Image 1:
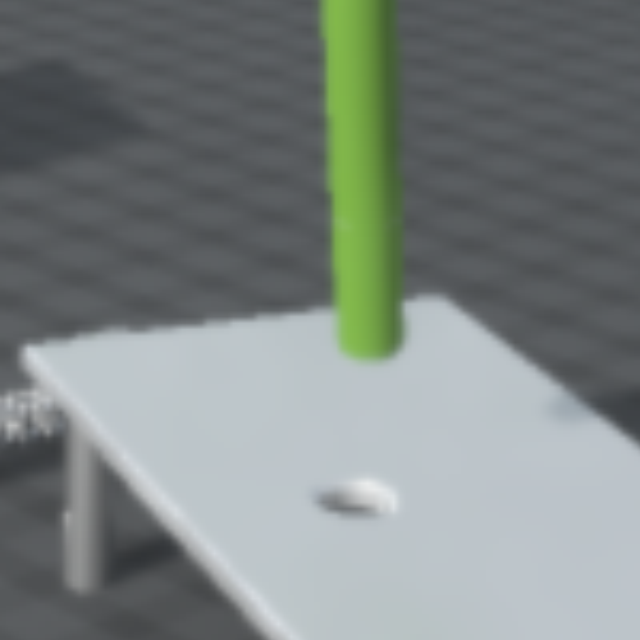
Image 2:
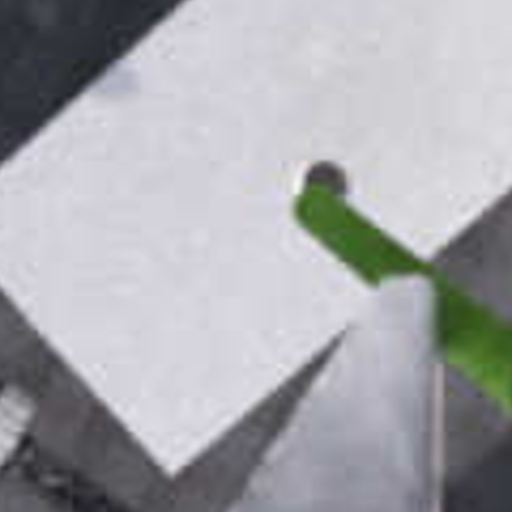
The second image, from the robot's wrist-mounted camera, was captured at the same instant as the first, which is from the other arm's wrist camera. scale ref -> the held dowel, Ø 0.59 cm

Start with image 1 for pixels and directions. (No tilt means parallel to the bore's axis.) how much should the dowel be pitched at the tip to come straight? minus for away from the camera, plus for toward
+19°

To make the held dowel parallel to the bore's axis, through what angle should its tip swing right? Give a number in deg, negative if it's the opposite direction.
-4

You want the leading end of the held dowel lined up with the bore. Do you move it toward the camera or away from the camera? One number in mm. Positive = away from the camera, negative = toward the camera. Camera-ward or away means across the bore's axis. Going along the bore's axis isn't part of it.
+0.2
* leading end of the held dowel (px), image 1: (371, 340)
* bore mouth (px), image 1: (353, 497)
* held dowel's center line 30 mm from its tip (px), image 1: (362, 55)
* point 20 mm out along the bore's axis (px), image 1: (366, 285)
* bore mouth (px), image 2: (323, 186)
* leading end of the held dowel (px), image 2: (314, 208)
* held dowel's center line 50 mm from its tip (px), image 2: (450, 318)
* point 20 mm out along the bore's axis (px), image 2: (312, 223)
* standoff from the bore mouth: 15.0 mm
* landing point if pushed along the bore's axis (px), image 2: (322, 180)
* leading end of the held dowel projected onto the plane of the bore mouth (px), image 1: (362, 498)

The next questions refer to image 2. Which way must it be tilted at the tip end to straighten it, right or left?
right

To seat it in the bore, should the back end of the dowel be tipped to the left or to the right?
left

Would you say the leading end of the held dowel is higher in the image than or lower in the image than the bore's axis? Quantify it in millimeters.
higher, 0.7 mm
